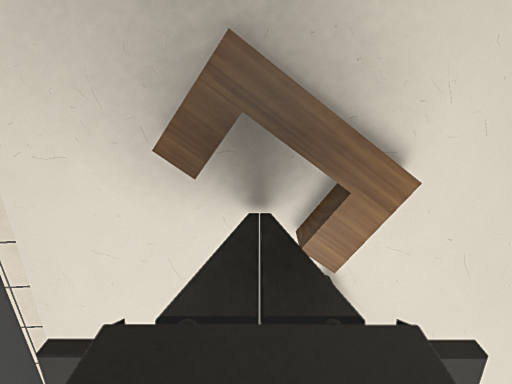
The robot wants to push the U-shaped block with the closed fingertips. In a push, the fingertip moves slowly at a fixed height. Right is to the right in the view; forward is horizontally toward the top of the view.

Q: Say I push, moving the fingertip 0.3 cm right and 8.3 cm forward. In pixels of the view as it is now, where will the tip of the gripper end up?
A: (267, 53)

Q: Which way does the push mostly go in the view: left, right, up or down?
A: up

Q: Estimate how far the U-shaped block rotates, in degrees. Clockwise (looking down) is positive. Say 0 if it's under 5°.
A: 25

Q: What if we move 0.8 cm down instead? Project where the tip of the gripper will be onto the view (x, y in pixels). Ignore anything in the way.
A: (259, 212)

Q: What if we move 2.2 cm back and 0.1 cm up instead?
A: (259, 255)
